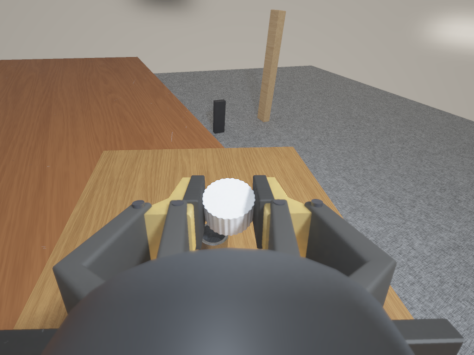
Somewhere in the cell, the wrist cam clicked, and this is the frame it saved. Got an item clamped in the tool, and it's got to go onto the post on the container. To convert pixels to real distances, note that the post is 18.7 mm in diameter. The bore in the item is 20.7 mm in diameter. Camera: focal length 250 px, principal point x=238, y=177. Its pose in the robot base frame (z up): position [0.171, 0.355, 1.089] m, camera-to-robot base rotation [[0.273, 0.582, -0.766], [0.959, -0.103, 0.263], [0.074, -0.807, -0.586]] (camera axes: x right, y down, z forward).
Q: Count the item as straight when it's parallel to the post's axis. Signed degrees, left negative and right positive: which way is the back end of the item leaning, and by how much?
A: -3°

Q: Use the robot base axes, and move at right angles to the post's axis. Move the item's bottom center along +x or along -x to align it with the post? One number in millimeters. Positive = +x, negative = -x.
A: -12.0

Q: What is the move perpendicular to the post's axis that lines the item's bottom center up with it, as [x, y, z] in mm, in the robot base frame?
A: [-12.0, -5.5, 0.0]

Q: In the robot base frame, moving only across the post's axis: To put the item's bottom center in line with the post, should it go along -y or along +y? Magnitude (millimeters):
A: -y, 5.5 mm

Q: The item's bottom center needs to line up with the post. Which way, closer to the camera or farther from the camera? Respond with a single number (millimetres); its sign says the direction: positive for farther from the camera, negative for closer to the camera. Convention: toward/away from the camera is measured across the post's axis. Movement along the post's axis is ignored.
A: 10.3

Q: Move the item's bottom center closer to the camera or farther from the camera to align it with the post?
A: farther

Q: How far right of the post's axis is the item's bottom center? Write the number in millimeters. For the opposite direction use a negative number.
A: 8.4

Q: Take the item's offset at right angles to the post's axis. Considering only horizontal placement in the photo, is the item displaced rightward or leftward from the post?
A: It's displaced rightward.

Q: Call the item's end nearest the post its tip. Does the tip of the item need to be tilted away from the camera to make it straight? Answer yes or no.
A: no

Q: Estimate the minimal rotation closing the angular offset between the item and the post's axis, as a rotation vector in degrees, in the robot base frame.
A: [-6, -9, 0]
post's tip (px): x=213, y=232
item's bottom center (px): x=229, y=214
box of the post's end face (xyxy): [198, 221, 228, 245]
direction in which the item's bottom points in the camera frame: [-0.02, 0.69, 0.72]
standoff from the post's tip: 26.2 mm
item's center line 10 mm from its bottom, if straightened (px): x=230, y=200
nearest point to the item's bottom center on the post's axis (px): x=214, y=200
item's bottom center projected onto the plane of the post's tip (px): x=226, y=246
